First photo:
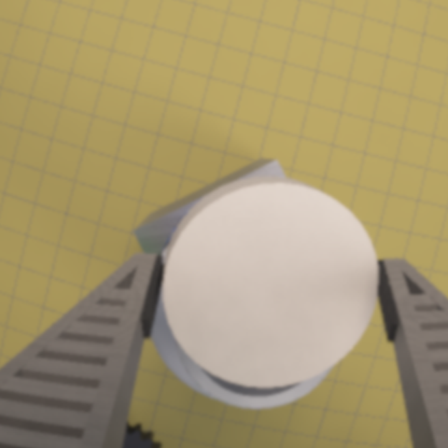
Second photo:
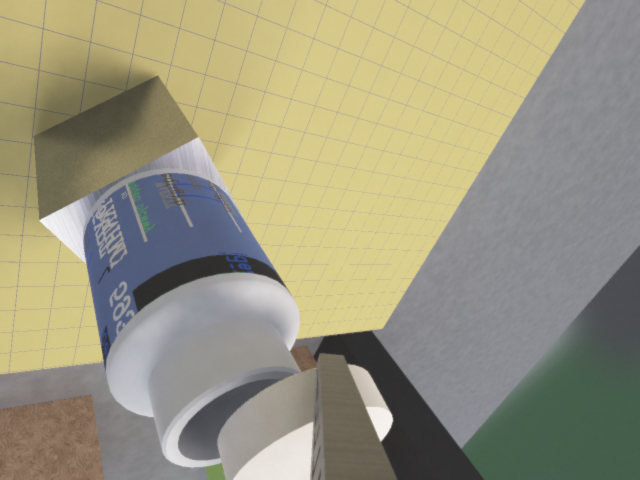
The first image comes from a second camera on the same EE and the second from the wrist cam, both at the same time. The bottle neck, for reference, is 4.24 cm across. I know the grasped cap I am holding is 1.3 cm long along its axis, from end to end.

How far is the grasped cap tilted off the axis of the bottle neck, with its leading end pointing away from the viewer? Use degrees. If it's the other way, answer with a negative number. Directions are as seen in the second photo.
-2
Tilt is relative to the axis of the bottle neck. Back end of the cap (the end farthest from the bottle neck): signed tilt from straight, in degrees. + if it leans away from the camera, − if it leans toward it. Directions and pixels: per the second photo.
2°
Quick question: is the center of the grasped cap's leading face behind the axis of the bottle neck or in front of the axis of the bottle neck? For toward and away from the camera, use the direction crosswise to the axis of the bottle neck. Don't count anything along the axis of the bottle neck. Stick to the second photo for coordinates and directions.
behind
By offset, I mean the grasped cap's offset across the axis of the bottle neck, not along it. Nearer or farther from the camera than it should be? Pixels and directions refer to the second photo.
farther
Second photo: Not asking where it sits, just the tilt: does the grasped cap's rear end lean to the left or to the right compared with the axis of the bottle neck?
left
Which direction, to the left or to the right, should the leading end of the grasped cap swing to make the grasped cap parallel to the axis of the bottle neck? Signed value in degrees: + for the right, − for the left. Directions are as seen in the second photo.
-5
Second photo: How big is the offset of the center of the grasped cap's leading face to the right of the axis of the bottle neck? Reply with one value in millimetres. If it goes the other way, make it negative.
+15.3
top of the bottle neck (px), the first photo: (260, 334)
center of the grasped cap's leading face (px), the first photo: (264, 274)
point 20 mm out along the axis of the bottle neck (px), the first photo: (267, 360)
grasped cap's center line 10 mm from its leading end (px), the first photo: (271, 286)
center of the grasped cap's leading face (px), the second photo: (298, 414)
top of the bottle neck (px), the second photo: (240, 420)
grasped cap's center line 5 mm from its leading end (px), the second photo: (304, 430)
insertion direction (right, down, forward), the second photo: [-0.47, -0.58, 0.67]
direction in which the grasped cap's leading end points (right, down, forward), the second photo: [-0.39, -0.64, 0.66]
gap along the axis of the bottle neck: 4.1 mm
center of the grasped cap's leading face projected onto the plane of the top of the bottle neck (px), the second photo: (292, 402)
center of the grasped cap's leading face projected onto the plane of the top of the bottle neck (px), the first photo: (263, 271)
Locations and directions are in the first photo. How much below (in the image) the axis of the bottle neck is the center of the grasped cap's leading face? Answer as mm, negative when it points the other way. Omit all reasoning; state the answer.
-16.4
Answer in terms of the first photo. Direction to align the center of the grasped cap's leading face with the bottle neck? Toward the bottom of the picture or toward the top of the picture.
down
